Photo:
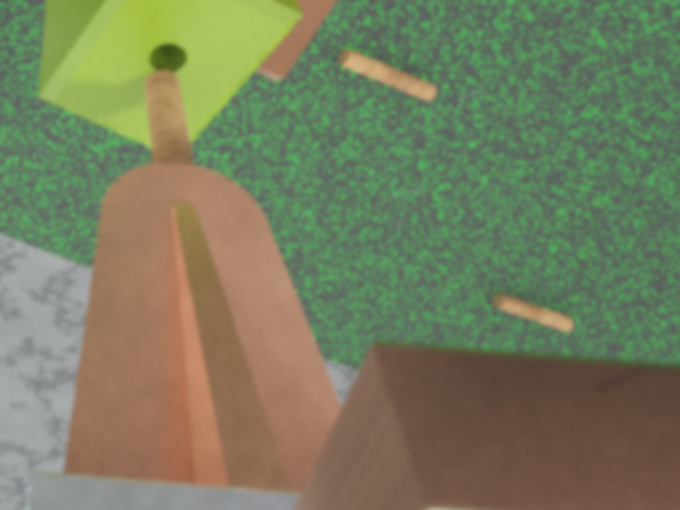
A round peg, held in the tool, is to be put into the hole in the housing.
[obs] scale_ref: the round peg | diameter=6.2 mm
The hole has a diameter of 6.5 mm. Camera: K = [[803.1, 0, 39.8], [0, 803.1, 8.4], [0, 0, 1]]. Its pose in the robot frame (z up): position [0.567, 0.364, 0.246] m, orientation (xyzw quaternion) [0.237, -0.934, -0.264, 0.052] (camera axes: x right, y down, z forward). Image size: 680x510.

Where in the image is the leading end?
(161, 84)
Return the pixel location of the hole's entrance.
(168, 59)
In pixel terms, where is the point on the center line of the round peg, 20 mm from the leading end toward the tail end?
(172, 159)
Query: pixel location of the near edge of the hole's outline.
(166, 44)
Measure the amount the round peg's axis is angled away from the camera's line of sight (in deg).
36 degrees
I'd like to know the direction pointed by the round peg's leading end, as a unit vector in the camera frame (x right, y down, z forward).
[0.05, -0.50, 0.86]
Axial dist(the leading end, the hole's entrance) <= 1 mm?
yes
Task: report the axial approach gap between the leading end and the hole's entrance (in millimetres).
0.3 mm
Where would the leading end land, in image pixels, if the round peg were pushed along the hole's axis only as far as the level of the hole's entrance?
(161, 83)
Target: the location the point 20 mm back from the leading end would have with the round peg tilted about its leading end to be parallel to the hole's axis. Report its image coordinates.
(171, 163)
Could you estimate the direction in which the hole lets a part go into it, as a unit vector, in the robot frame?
[0.00, -0.04, -1.00]
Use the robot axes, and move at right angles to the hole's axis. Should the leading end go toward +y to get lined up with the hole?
no
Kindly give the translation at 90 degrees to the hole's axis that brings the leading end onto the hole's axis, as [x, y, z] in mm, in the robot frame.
[1.9, -5.1, 0.2]
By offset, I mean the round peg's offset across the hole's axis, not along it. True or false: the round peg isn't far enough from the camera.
False
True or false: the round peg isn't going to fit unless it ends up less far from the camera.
True
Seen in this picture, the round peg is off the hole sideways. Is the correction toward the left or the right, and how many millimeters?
Toward the right, 1.7 mm
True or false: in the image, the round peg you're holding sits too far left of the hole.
True
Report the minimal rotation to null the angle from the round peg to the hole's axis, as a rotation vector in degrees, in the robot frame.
[-2, -1, 0]
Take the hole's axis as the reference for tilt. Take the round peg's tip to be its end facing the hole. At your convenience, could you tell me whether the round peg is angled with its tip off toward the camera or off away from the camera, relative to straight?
Away
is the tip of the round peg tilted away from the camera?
yes
